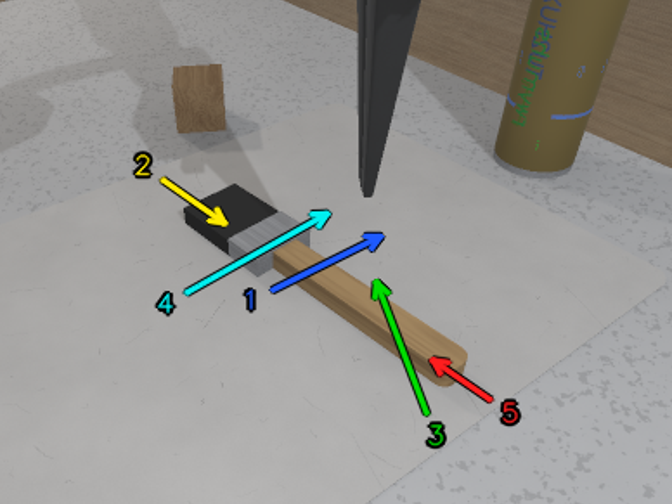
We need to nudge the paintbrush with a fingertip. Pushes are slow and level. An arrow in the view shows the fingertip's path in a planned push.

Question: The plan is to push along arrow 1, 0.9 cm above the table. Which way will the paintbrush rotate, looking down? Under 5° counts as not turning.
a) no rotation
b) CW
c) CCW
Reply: c
